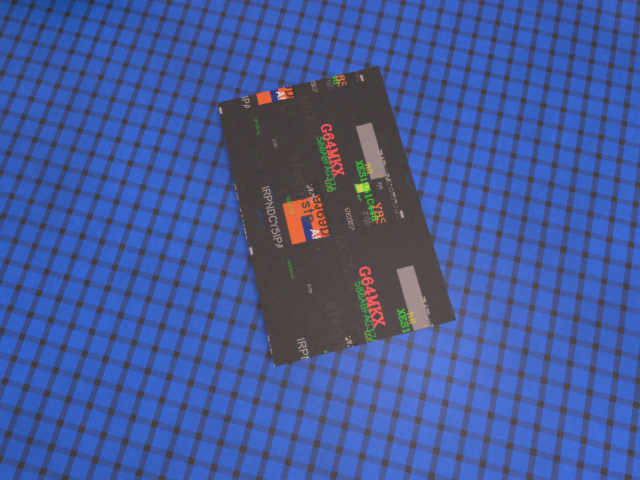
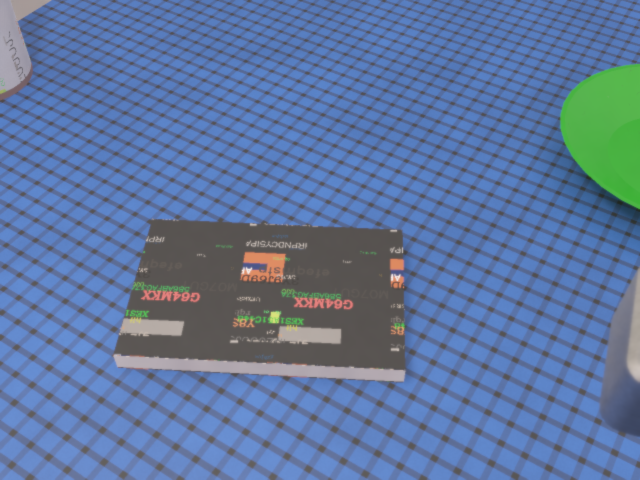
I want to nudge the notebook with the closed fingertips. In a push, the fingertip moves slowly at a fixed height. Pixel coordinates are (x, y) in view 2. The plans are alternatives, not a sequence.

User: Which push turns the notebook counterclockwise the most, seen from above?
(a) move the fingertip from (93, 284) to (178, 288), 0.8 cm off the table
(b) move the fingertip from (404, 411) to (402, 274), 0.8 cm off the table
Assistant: (b)
